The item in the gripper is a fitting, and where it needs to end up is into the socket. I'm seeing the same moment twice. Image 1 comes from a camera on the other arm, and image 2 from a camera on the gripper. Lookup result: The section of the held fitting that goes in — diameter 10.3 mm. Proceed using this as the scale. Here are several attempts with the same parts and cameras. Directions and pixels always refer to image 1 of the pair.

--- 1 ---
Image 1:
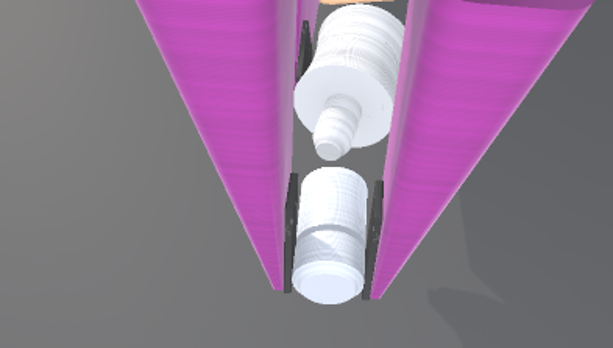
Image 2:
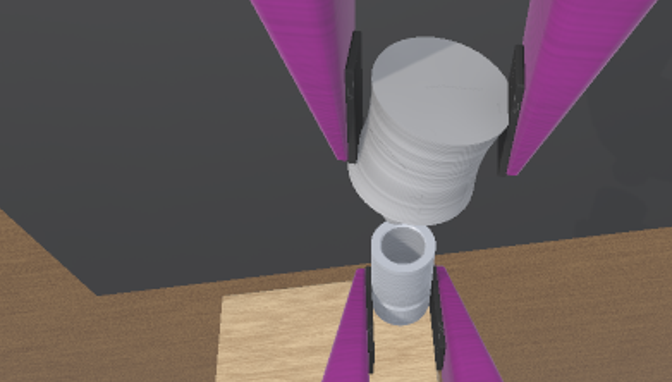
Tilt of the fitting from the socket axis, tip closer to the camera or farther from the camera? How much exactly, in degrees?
Farther, 2°

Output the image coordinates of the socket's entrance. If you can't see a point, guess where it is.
(334, 190)

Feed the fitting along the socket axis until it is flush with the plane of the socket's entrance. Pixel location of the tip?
(325, 189)

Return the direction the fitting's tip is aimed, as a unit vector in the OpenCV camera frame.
[-0.26, 0.81, -0.52]

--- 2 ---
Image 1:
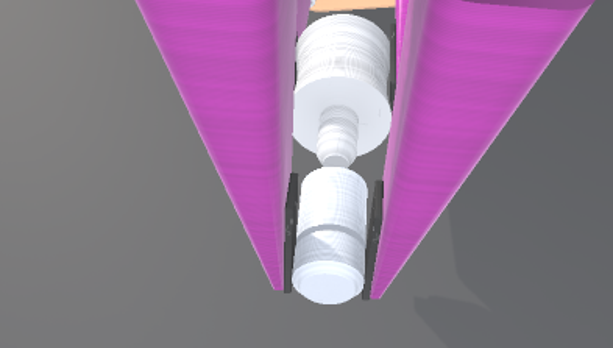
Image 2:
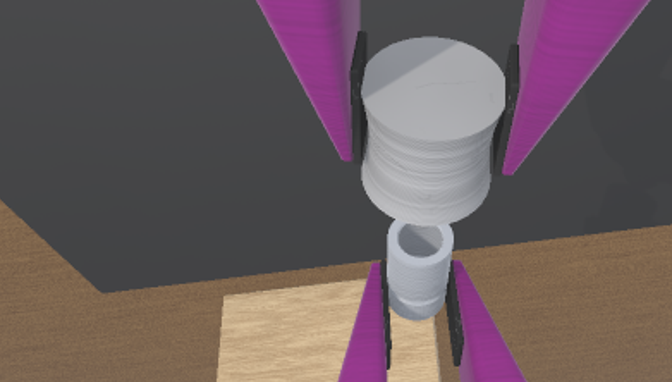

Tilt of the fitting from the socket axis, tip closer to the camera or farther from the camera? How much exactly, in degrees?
0°

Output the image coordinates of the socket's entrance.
(334, 190)

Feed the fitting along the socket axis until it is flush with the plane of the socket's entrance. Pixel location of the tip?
(333, 189)

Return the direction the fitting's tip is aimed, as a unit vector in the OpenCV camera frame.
[-0.07, 0.83, -0.56]

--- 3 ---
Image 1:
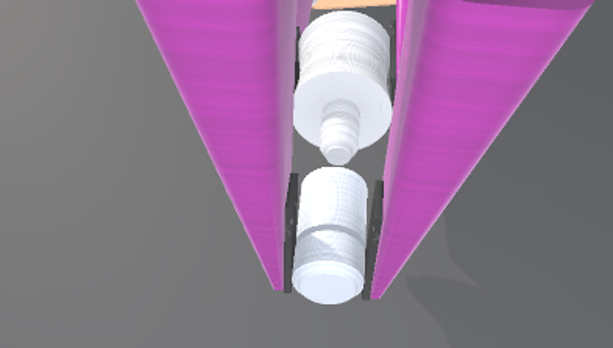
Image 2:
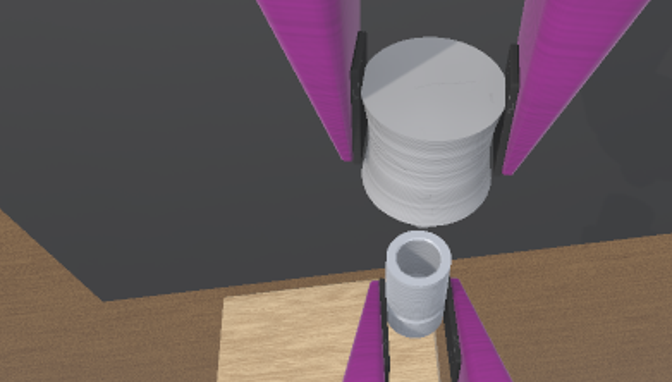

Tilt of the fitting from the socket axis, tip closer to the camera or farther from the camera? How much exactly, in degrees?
0°

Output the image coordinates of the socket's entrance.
(334, 190)

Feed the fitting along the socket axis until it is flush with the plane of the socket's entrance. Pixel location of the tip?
(335, 196)

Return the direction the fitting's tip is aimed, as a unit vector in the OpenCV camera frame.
[-0.07, 0.83, -0.56]

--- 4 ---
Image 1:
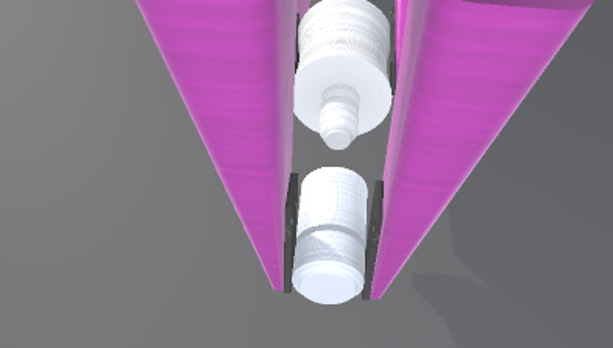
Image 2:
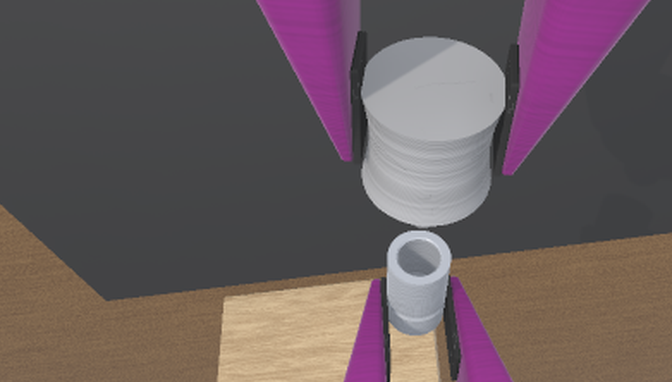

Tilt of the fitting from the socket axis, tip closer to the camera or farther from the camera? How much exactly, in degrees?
0°

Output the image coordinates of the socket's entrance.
(334, 190)

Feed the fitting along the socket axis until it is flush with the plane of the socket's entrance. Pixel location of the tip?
(334, 190)

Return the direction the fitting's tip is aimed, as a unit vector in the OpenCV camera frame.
[-0.07, 0.83, -0.56]
